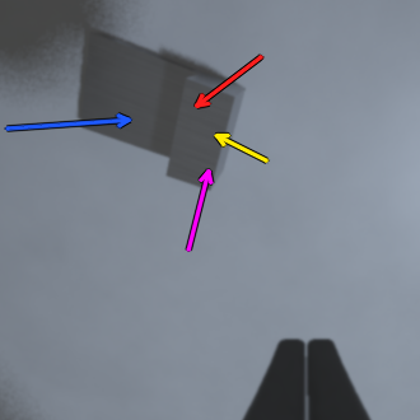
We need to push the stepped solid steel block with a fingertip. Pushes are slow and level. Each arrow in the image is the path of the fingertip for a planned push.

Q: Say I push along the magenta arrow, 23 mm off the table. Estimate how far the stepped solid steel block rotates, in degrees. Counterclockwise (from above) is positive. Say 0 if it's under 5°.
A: 13
